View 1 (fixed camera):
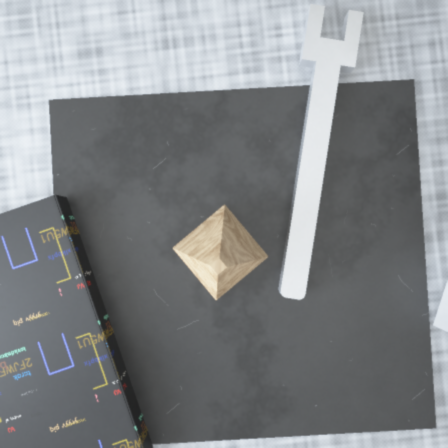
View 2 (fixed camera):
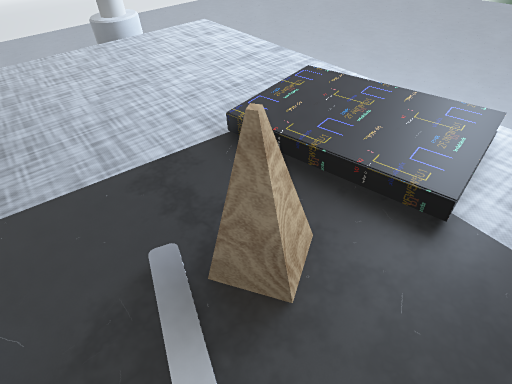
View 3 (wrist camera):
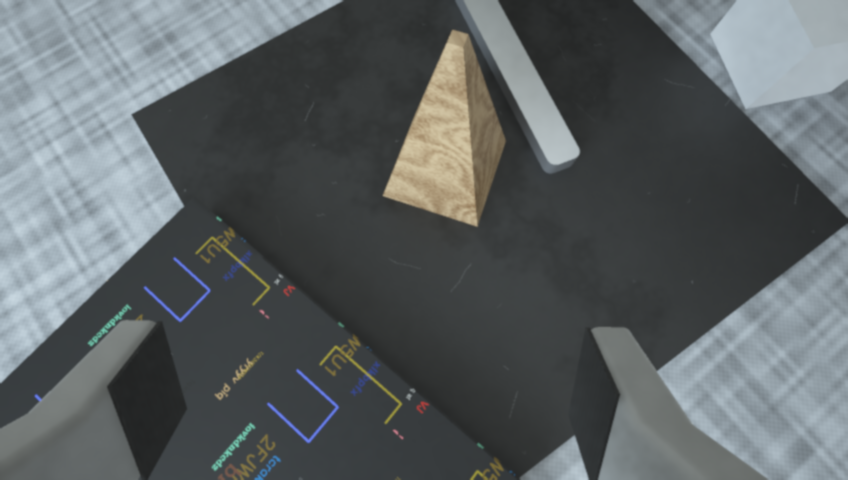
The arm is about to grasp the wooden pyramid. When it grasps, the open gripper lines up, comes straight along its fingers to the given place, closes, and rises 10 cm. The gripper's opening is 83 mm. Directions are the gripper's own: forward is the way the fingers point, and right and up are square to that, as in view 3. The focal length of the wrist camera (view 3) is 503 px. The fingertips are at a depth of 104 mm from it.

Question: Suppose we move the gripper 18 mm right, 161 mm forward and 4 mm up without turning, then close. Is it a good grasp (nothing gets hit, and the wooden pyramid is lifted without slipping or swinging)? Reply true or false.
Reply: true

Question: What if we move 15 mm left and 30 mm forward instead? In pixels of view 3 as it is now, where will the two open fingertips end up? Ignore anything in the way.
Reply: (170, 285) and (488, 290)

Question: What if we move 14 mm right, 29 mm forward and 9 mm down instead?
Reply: (283, 320) and (594, 324)

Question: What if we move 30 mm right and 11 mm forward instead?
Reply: (331, 335) and (698, 340)

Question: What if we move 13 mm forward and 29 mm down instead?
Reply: (223, 420) and (545, 424)

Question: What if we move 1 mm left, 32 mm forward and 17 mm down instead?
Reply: (238, 333) and (535, 337)

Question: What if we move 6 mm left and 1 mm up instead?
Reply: (145, 361) and (548, 367)
